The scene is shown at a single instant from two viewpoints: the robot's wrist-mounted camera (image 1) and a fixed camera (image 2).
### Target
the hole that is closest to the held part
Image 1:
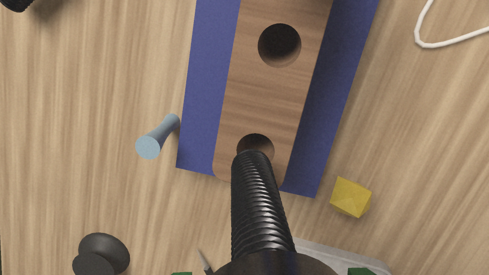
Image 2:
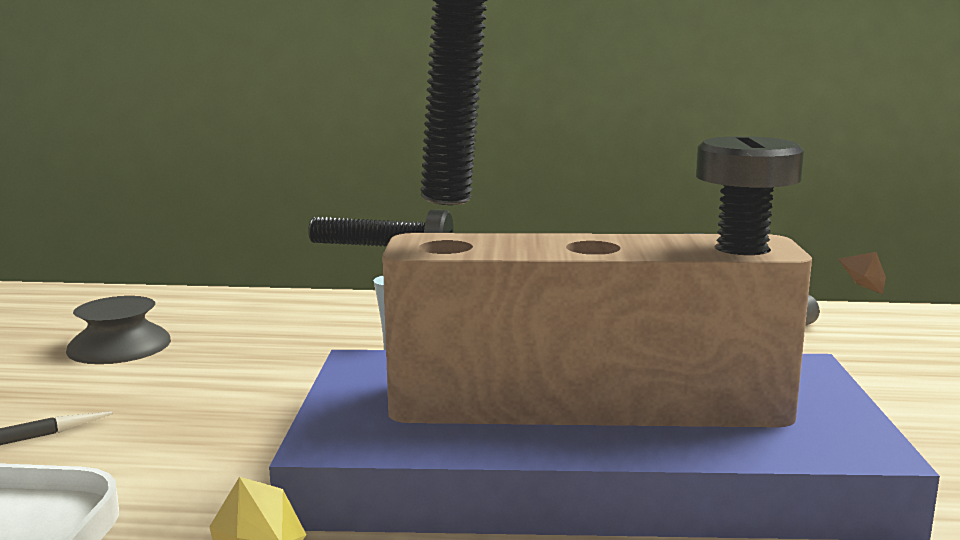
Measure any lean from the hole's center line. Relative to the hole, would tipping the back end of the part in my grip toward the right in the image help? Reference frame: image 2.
No
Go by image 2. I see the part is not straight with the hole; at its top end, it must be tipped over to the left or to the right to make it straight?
It must be tipped to the left.
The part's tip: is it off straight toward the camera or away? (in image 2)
Away, by 7.6°.
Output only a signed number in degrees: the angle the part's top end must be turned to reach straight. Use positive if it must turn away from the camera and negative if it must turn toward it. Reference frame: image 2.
7.6
